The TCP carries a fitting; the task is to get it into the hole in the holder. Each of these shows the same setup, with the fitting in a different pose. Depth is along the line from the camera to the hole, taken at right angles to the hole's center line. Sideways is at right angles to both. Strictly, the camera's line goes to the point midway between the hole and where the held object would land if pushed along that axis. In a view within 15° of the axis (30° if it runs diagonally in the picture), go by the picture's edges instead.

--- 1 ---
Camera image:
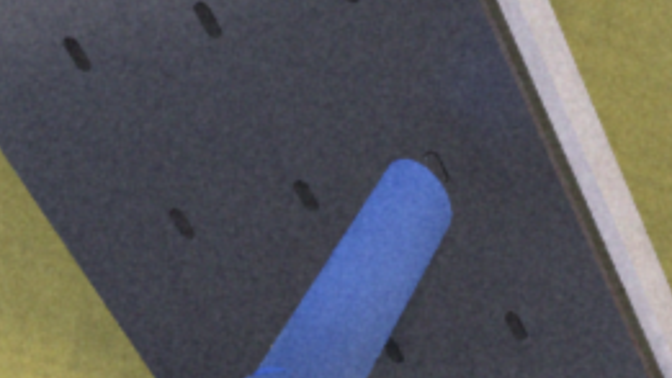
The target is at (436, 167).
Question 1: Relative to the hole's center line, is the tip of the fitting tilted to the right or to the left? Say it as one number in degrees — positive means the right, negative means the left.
0
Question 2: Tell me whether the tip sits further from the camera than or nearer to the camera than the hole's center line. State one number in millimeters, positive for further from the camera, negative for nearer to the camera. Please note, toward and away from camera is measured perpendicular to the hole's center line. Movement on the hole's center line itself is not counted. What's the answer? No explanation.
0.0

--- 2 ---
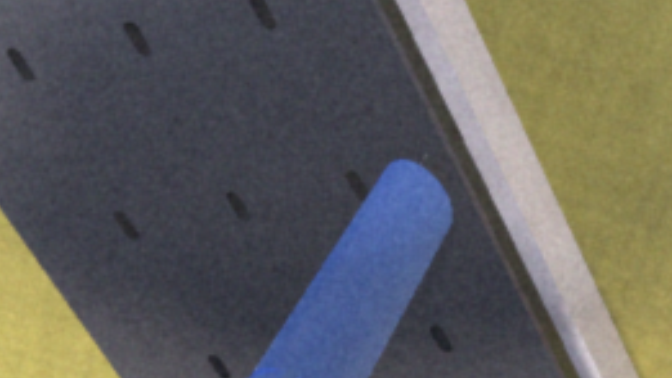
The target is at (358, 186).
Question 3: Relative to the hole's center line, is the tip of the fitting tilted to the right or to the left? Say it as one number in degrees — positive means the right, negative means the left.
-3
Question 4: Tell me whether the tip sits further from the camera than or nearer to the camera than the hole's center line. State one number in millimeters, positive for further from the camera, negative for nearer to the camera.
-8.6

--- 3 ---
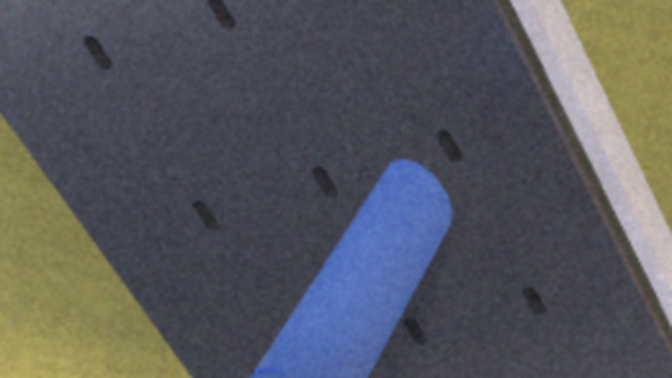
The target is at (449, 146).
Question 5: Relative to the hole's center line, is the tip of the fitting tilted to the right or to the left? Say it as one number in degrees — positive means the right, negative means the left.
0
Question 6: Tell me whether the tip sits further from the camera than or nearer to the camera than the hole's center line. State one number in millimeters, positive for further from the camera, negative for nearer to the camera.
0.0
